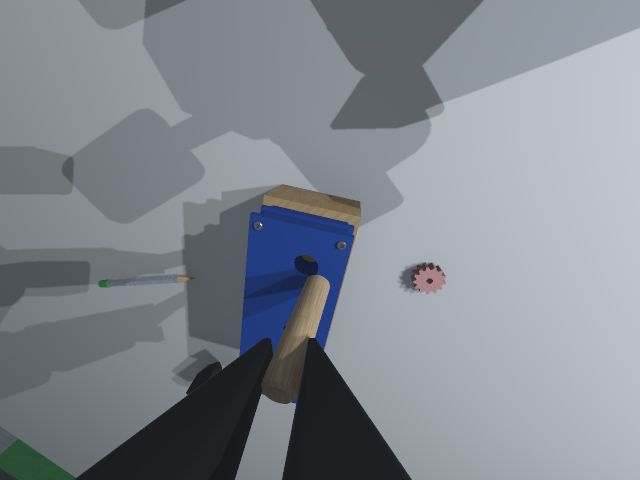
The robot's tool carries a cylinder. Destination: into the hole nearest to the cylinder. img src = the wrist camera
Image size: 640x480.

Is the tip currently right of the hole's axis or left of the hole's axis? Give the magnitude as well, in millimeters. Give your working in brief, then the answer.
Tip at [318, 282], hole at [305, 266]
Gap along the axis ≈ 7.3 mm
Pushed straight in, it lands at [320, 275]
Its miss has a component of 17.2 px right
Scale that way ≈ 1.74 px/mm
Offset = 17.2 / 1.74 = 9.9 mm
So: right, 9.9 mm
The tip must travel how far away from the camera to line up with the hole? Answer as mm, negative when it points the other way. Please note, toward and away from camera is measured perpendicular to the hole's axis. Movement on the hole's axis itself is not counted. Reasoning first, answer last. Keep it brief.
Tip at [318, 282], hole at [305, 266]
Gap along the axis ≈ 7.3 mm
Pushed straight in, it lands at [320, 275]
Its miss has a component of 3.8 px away from the camera
Scale that way ≈ 1.49 px/mm
Offset = 3.8 / 1.49 = 2.6 mm
So: -2.6
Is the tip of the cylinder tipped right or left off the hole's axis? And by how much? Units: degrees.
right, 3°
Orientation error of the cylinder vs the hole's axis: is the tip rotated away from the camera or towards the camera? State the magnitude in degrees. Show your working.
If it were straight, the cylinder would be seen about 34° from end-on
It's seen about 44° from end-on
Its tail end leans 44 - 34 = 10° away from the camera, so its tip points towards the camera
So: towards, 10°
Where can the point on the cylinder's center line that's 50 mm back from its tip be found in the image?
[286, 370]
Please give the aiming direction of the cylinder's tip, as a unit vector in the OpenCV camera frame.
[0.24, -0.51, 0.83]
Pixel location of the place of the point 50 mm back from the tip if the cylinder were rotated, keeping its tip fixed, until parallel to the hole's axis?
[297, 359]
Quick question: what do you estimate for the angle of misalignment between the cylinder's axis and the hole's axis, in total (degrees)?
11°
